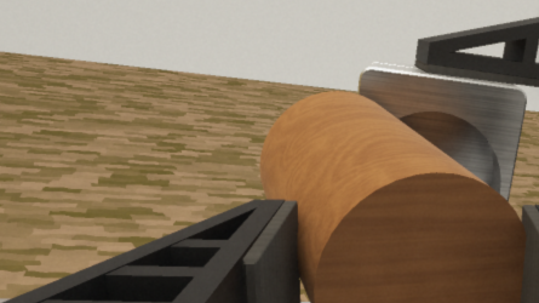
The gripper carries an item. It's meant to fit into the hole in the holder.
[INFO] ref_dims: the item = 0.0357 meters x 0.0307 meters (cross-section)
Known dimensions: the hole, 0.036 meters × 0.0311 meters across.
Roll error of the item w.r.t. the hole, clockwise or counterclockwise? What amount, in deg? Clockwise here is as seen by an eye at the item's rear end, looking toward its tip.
counterclockwise, 4°

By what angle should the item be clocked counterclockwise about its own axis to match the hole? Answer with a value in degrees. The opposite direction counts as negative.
-4

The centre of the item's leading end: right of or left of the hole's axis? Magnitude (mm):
left, 20 mm

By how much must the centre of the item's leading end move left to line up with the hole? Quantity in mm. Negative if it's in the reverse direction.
-20

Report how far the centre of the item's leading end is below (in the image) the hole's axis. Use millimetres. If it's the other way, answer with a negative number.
-5

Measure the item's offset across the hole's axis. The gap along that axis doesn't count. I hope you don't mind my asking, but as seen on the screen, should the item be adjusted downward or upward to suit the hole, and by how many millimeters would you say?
Downward, 5 mm

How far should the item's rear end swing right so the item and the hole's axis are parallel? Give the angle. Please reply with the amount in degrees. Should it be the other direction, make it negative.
-18

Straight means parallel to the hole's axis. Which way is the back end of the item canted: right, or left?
It's canted right.

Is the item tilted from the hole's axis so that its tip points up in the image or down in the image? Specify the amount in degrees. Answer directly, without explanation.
up, 5°

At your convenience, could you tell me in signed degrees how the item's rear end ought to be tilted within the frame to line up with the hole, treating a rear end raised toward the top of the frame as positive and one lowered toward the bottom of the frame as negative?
+5°
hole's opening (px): (429, 183)
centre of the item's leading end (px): (335, 166)
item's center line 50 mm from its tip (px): (408, 260)
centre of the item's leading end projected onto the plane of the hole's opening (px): (338, 160)
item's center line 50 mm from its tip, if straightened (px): (298, 235)
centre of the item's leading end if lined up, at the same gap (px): (430, 191)
